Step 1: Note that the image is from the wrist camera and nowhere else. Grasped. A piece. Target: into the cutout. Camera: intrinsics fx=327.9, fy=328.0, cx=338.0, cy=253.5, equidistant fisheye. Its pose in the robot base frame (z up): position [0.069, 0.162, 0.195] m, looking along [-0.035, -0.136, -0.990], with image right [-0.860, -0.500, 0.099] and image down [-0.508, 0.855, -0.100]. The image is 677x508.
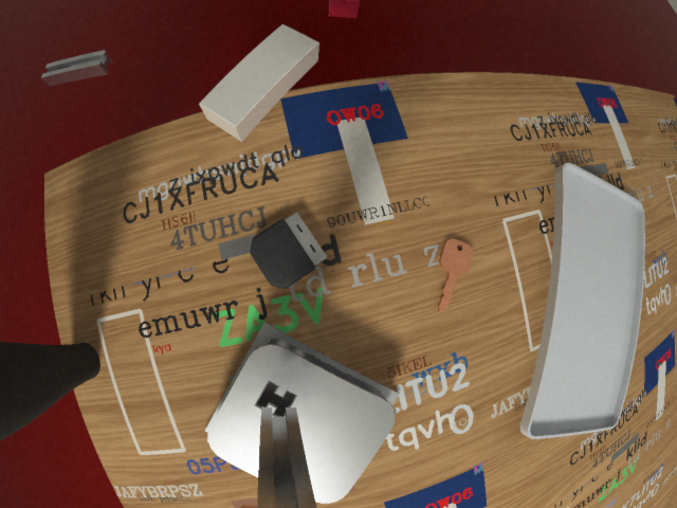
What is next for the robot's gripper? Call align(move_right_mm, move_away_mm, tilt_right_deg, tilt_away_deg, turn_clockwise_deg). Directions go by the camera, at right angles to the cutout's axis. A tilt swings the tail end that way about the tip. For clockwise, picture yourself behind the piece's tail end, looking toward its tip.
align(-3.7, -0.1, -6, -2, 28)
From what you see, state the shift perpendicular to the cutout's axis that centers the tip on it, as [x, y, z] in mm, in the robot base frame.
[3.6, 1.0, 0.0]
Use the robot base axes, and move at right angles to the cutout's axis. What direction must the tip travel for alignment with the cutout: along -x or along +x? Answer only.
+x
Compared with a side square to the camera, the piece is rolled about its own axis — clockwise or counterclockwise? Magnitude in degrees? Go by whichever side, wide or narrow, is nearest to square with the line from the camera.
3° clockwise
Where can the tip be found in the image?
(278, 421)
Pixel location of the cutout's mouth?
(275, 400)
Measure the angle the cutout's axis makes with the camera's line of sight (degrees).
21
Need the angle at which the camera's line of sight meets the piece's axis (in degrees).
27
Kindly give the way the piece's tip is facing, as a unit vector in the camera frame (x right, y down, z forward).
[-0.19, 0.04, 0.98]
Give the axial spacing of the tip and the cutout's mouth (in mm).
26.1
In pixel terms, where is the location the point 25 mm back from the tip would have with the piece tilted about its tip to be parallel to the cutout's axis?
(274, 446)
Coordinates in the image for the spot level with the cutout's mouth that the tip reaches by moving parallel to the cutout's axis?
(282, 402)
